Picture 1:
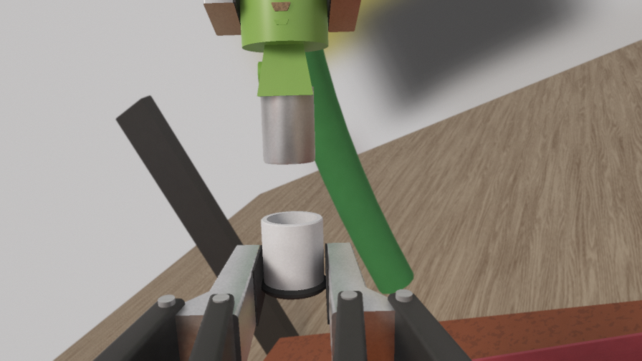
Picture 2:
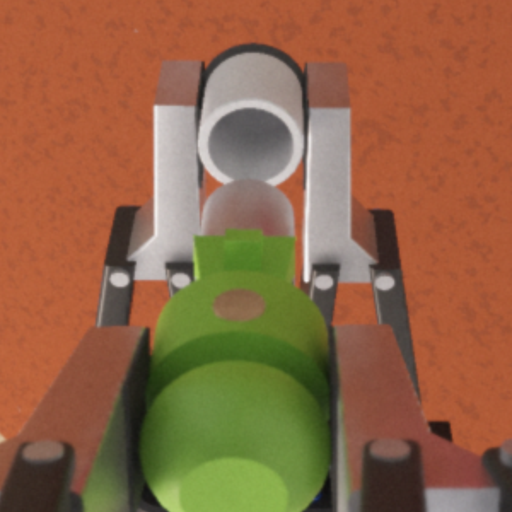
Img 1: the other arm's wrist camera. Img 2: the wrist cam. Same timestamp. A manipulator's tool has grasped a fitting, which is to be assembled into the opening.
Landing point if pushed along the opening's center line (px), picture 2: [251, 162]
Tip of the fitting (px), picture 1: [289, 161]
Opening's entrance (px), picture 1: [292, 217]
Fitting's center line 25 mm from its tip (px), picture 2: [244, 291]
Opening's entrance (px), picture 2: [250, 146]
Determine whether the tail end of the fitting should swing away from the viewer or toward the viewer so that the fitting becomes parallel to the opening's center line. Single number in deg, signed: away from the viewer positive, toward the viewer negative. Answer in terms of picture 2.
0
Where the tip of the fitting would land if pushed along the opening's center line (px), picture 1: [291, 220]
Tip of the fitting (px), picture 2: [248, 215]
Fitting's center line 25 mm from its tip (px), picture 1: [286, 88]
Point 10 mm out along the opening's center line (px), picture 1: [291, 191]
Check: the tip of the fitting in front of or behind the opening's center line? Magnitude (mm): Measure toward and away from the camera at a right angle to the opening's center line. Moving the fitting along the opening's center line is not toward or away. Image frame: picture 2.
Behind, 4.1 mm
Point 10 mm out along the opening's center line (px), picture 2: [249, 169]
